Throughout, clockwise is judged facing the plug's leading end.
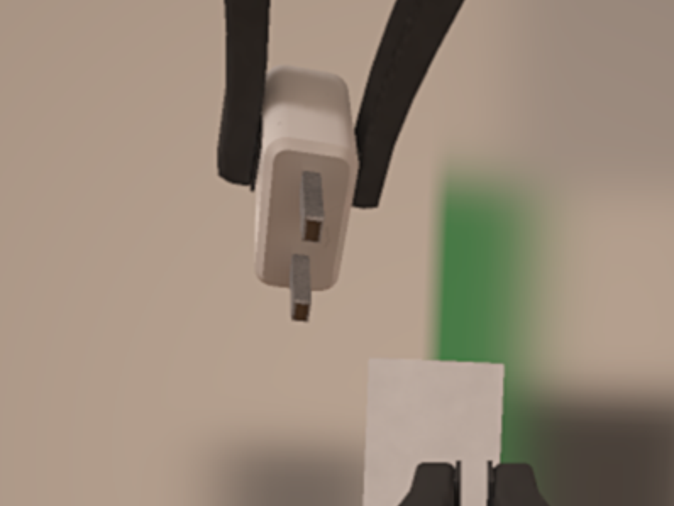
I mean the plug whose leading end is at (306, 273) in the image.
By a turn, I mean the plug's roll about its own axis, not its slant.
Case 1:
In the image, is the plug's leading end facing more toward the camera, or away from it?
toward
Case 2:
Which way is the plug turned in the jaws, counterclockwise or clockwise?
counterclockwise
